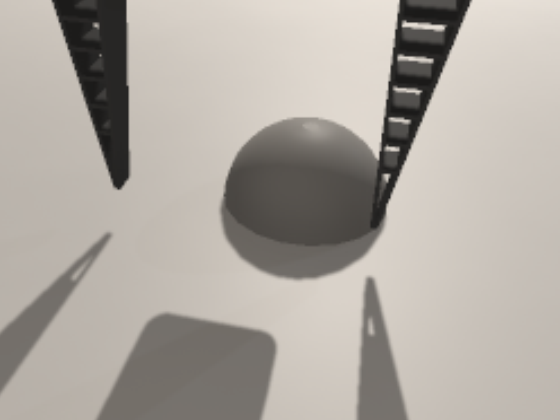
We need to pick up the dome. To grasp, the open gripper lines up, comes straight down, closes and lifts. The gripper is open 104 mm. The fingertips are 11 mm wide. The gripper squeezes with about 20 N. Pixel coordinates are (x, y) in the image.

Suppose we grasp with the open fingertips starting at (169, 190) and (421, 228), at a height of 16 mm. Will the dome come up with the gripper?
No.
